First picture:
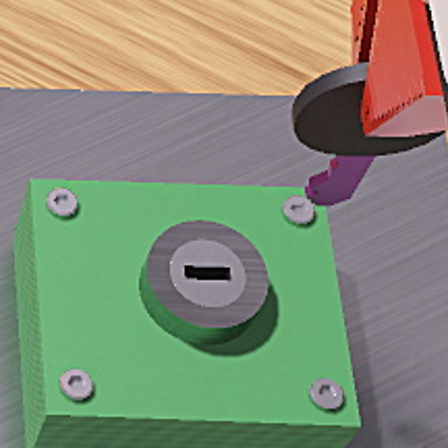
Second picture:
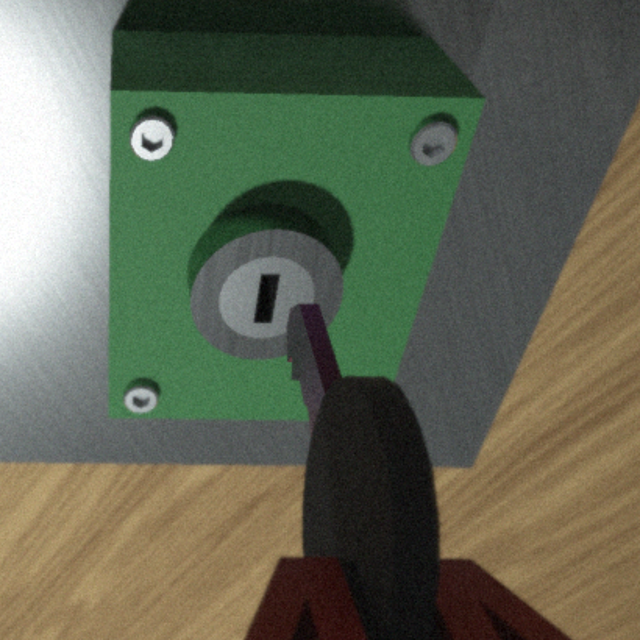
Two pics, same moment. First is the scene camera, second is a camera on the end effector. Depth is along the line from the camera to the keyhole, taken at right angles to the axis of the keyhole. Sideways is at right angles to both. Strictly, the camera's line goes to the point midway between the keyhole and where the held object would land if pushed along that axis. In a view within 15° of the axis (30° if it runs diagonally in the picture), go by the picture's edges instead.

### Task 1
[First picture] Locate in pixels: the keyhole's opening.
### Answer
(207, 273)
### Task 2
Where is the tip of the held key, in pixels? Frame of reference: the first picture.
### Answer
(322, 200)
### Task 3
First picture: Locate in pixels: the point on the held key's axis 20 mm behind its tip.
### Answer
(355, 142)
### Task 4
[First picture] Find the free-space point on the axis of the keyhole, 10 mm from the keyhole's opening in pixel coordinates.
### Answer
(220, 248)
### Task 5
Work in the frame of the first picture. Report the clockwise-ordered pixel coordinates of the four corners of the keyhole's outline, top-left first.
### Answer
(183, 265), (229, 267), (231, 280), (185, 279)
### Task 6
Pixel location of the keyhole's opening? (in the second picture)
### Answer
(266, 299)
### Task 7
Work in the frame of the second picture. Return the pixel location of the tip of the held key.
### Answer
(297, 317)
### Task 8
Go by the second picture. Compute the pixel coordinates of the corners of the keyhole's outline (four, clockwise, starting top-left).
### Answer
(260, 273), (280, 273), (271, 323), (253, 322)
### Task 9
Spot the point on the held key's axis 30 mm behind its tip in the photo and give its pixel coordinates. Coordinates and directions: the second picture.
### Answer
(356, 530)
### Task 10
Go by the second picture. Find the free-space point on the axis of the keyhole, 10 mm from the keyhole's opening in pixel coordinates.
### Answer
(276, 340)
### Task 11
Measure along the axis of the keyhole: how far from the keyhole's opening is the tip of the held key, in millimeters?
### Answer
25.3 mm
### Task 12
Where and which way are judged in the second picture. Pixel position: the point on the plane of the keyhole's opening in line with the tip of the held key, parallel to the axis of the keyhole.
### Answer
(267, 206)
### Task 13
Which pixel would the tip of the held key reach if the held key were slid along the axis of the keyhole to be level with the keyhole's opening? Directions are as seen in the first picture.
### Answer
(284, 266)
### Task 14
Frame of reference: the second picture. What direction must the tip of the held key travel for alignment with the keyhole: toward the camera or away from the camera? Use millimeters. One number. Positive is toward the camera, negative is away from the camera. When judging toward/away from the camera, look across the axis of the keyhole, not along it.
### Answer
-13.9
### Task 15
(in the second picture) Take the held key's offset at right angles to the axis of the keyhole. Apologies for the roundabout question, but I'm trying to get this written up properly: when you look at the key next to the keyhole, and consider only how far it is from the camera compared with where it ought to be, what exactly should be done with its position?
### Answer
Move it farther from the camera
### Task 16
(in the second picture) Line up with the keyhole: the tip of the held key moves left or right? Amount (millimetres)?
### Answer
left, 3.1 mm
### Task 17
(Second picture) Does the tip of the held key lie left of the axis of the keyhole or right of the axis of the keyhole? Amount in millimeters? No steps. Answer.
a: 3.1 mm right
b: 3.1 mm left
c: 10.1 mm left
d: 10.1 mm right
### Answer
a
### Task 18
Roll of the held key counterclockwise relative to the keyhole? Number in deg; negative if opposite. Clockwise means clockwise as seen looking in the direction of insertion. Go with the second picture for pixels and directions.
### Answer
0.0
